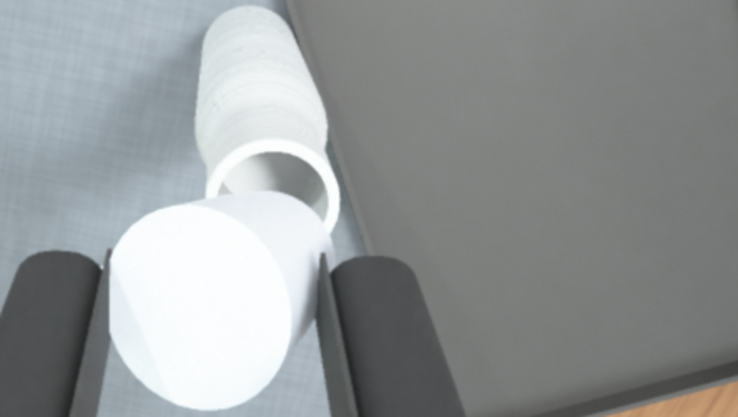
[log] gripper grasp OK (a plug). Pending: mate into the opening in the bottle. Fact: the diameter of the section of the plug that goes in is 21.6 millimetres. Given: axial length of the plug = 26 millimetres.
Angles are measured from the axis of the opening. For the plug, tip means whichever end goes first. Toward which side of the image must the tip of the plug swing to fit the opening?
Left
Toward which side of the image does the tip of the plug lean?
Right
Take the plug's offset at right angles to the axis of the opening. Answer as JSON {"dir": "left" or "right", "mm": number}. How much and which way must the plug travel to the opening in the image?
{"dir": "right", "mm": 1.7}
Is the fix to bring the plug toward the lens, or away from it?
Away from the lens, 12.1 mm.
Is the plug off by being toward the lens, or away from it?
Toward the lens, 12.1 mm.
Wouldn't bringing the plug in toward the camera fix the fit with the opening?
No
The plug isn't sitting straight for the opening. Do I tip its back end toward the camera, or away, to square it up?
Away
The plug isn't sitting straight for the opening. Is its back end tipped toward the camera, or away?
Toward
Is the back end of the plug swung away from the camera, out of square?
No
